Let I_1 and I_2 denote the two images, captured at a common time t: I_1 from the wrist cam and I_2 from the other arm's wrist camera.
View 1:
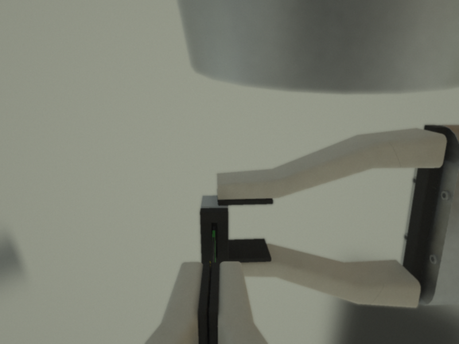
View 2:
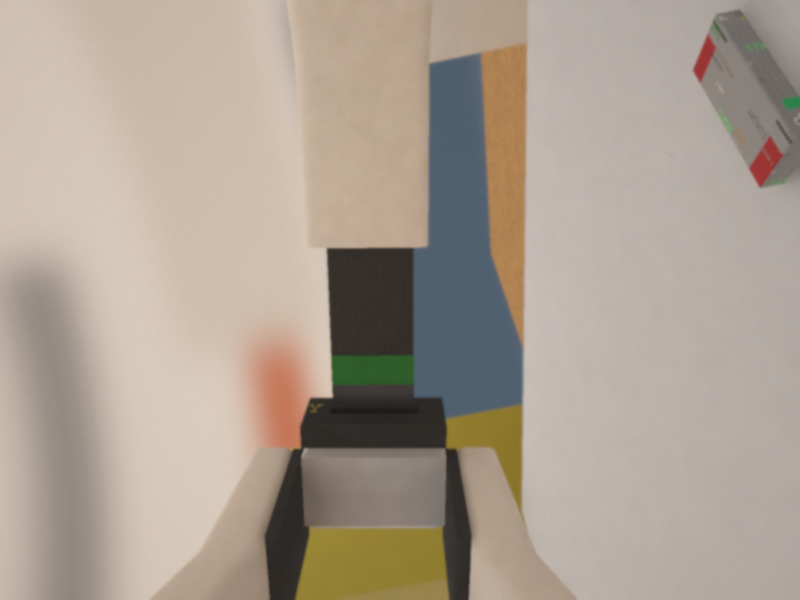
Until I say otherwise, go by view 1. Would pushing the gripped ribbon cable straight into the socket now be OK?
Yes. It's lined up and straight, so slide it straight in.
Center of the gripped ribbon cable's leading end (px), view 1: x=214, y=242
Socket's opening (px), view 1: x=214, y=240
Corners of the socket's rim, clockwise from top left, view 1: x=211, y=222, x=216, y=222, x=217, y=257, x=212, y=257
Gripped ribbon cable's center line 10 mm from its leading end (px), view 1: x=213, y=254
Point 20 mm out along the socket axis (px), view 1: x=213, y=264
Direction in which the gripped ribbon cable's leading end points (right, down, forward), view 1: [-0.01, -0.28, 0.96]
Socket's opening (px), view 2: x=374, y=409
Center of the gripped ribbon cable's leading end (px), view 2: x=373, y=402
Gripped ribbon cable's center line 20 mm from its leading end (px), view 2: x=371, y=305
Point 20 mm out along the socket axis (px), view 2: x=373, y=313
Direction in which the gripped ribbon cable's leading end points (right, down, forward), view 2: [0.01, 0.97, 0.25]
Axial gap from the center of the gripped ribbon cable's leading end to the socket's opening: 1.6 mm
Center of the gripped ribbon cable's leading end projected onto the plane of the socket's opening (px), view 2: x=373, y=409
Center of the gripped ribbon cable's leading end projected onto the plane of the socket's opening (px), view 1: x=214, y=241
